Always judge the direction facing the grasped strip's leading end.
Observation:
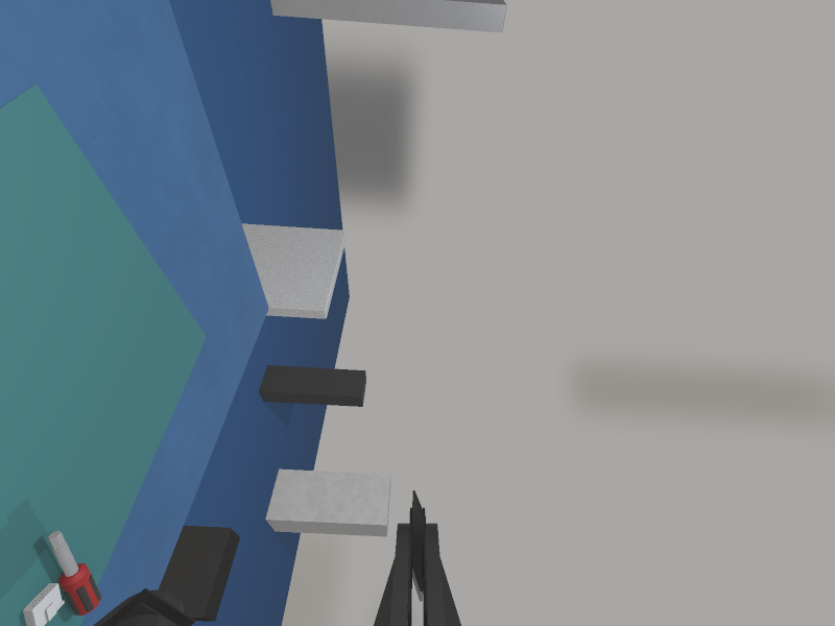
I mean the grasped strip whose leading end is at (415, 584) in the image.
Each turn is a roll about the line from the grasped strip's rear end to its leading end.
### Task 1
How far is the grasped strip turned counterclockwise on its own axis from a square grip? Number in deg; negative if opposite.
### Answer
-17
